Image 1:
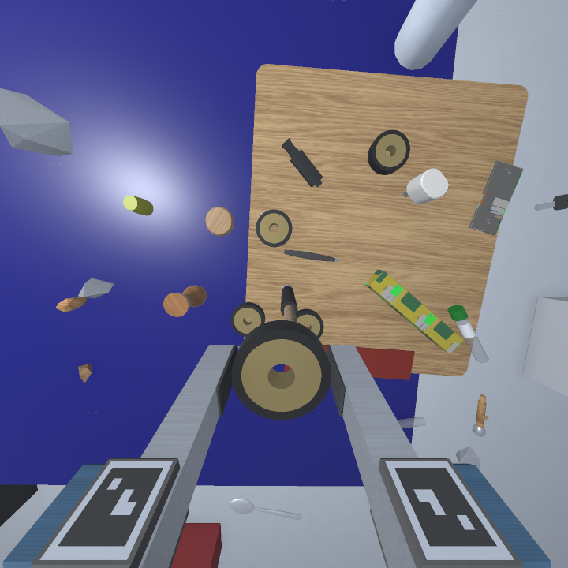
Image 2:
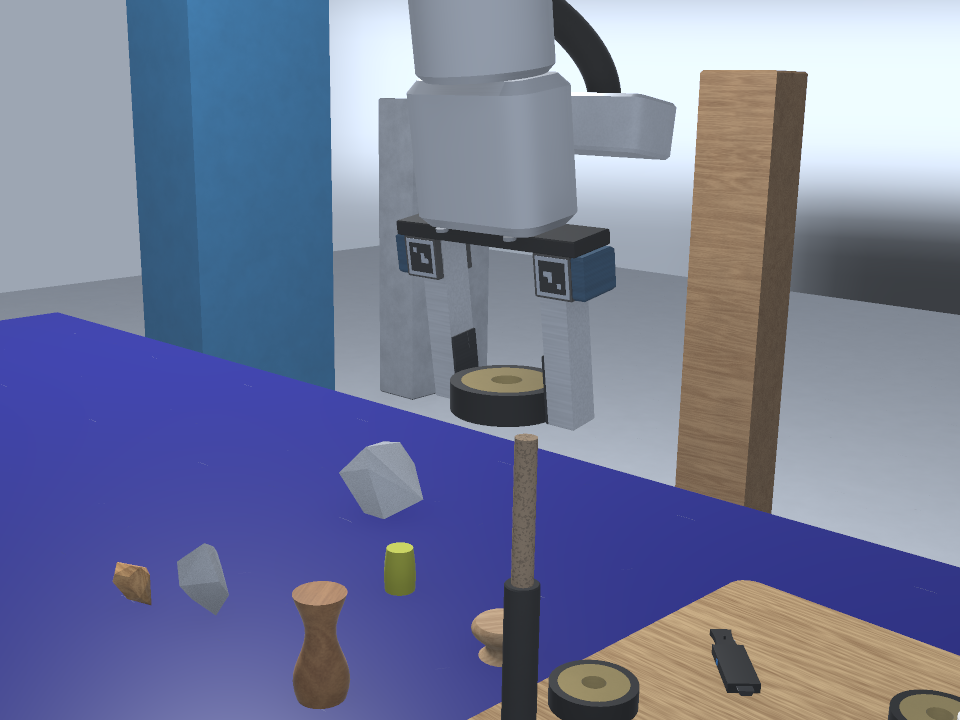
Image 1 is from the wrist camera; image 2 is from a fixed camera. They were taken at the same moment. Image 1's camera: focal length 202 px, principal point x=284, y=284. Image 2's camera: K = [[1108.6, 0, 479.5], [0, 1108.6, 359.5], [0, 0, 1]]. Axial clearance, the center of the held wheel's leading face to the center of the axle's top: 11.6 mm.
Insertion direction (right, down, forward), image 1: [0.00, -0.15, 0.99]
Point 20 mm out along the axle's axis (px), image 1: x=293, y=359
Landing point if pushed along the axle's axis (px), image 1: x=281, y=350
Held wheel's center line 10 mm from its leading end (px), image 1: x=281, y=373
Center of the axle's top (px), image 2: x=526, y=437
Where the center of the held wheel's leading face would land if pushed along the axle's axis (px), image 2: x=505, y=437

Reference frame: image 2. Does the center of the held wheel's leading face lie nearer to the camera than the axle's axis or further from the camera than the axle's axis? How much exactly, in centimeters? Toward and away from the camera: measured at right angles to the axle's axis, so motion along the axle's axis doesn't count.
Nearer, 0.09 cm

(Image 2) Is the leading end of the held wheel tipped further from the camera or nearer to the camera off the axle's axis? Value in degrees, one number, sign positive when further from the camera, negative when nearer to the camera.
1
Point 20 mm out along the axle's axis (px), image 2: x=527, y=390
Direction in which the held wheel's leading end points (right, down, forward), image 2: [0.00, 0.97, 0.26]
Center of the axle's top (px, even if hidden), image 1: x=292, y=341
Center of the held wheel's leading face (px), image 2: x=506, y=409
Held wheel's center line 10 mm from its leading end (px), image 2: x=506, y=386

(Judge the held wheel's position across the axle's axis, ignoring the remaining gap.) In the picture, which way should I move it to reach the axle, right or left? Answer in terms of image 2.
right

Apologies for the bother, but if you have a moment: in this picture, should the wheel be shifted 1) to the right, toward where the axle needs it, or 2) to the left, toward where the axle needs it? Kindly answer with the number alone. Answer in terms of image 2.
1
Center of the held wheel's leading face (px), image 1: x=281, y=361

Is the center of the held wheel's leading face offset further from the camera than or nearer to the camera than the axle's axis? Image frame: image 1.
Further
